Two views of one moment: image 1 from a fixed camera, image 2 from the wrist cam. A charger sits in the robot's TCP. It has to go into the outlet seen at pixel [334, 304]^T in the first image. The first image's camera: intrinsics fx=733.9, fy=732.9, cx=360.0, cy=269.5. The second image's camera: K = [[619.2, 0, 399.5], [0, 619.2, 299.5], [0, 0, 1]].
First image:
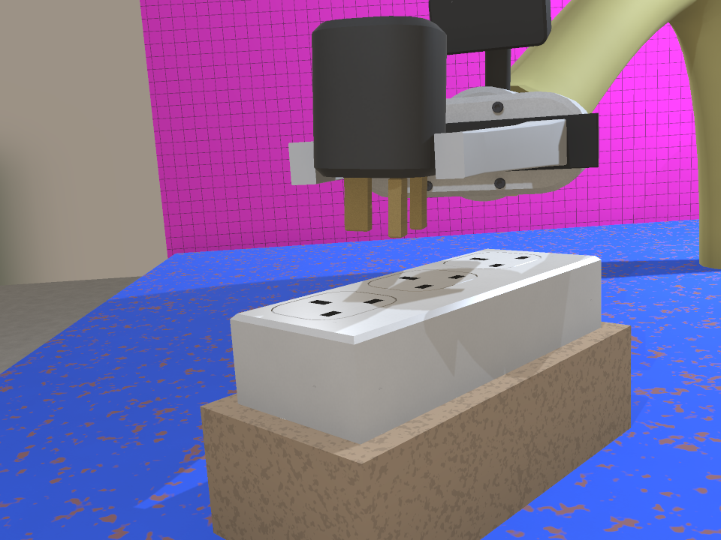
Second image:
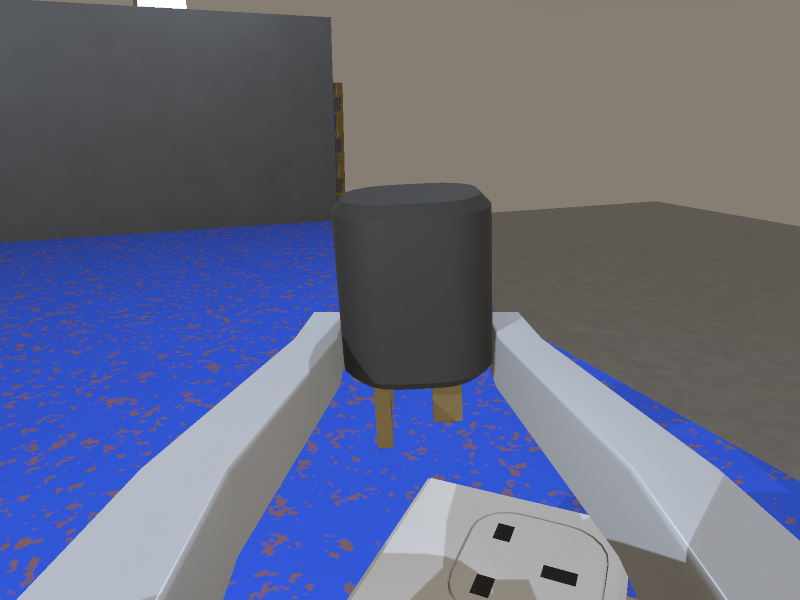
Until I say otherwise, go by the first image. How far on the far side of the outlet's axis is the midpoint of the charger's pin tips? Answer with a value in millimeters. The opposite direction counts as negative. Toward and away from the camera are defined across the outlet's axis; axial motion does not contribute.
-31
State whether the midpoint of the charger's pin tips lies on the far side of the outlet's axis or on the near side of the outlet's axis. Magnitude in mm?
31 mm to the near side
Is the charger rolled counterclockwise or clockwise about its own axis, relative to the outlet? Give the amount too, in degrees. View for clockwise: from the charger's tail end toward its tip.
23° counterclockwise
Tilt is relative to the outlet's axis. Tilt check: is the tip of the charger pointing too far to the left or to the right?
left
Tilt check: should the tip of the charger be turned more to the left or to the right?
right
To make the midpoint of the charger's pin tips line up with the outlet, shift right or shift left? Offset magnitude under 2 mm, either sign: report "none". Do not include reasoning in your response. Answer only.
Left
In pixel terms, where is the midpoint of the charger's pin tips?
[380, 231]
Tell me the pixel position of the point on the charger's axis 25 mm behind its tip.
[380, 152]
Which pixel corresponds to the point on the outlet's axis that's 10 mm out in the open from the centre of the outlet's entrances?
[332, 278]
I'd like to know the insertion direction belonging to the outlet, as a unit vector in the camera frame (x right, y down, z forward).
[0.06, 0.98, 0.17]
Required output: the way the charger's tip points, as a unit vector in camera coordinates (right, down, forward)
[0.01, 0.98, 0.17]
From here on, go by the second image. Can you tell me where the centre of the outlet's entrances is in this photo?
[529, 567]
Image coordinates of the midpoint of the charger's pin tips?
[420, 420]
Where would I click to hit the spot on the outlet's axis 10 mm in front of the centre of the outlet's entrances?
[532, 534]
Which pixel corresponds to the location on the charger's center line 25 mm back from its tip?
[416, 337]
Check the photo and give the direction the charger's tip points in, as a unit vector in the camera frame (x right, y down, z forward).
[0.05, 0.95, 0.31]
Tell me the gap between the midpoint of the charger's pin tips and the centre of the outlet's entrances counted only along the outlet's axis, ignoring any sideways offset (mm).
30
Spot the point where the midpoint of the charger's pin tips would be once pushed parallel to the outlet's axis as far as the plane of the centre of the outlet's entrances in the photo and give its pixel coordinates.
[419, 512]
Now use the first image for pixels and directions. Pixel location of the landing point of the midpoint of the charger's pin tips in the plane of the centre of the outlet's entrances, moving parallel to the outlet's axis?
[385, 322]
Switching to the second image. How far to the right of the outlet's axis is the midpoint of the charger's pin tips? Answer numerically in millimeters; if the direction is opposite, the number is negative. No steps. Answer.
-31
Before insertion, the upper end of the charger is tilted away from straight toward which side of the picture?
Left
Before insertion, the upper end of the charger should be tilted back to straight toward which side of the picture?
Right
